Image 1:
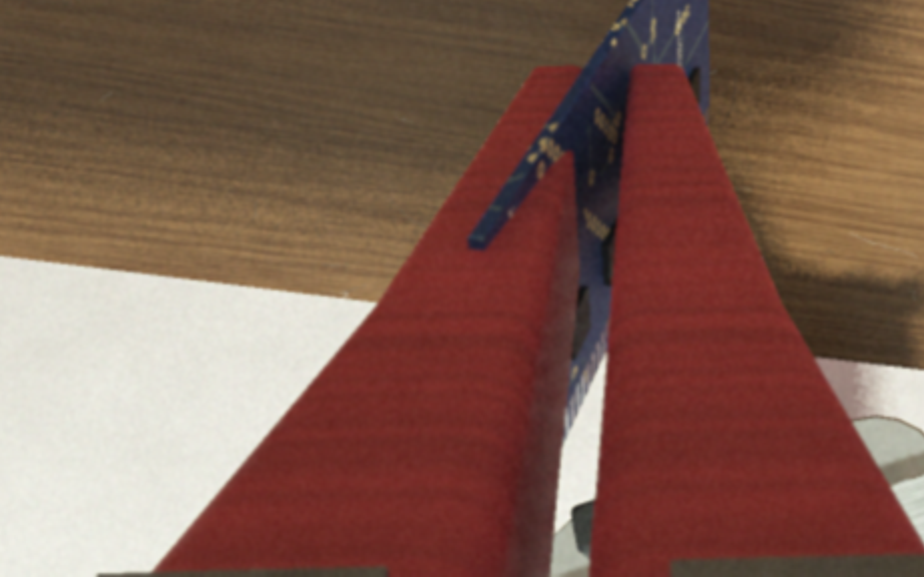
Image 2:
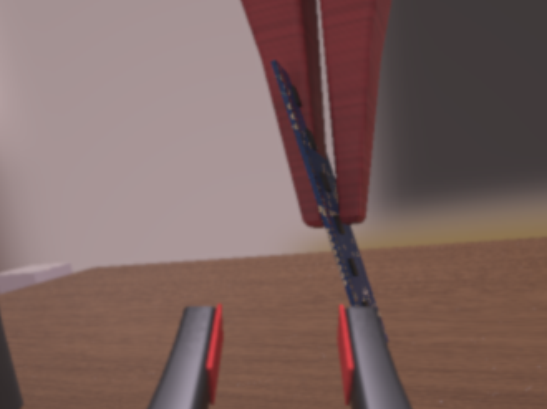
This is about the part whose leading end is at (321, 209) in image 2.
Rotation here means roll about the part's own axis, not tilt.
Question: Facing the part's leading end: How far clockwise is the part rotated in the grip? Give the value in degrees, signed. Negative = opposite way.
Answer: -14
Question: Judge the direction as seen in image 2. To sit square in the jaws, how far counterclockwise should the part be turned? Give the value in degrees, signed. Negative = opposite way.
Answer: -14
